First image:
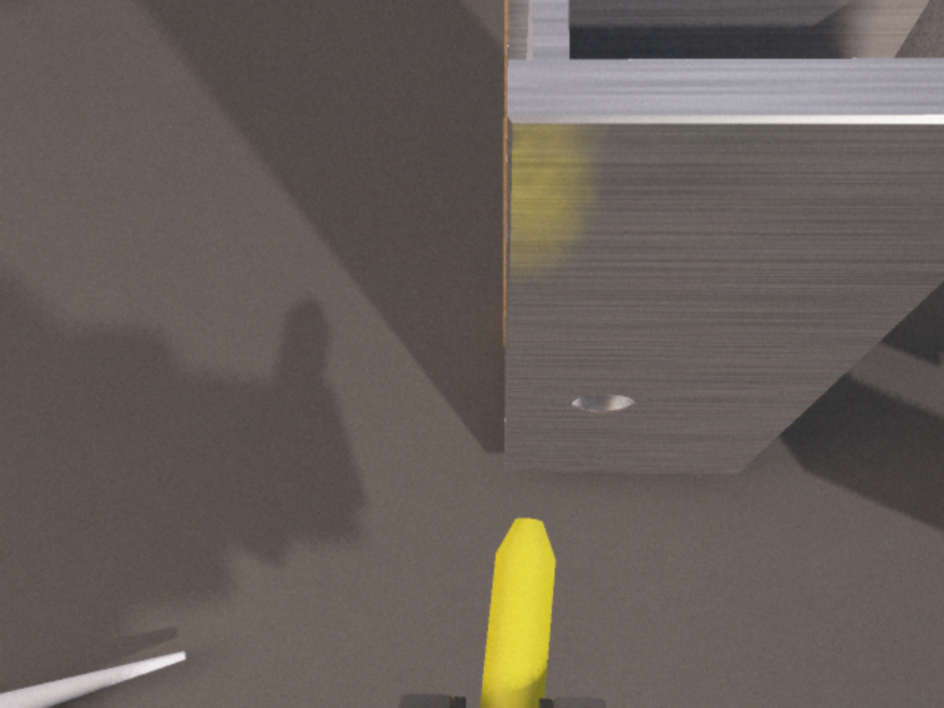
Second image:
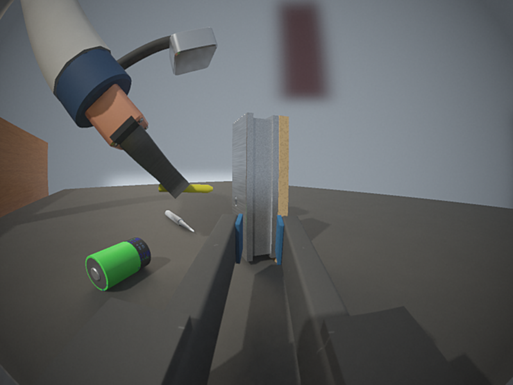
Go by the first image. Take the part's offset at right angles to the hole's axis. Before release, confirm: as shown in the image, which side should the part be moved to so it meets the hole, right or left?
Right

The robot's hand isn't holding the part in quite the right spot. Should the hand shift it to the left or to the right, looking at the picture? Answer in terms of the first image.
It should shift it to the right.

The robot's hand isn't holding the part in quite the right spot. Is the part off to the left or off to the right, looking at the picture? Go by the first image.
It's off to the left.

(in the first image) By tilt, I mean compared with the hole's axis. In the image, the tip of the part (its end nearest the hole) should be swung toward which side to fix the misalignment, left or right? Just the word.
left

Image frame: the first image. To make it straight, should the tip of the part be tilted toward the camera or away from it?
The tip should be tilted 3° toward the camera.

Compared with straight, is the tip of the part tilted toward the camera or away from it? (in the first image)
The tip is tilted 3° away from the camera.

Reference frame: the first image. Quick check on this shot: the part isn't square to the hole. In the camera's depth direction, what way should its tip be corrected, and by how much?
Toward the camera, 3°

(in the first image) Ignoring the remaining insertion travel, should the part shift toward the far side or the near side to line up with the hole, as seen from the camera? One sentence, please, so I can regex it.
It should shift toward the far side.
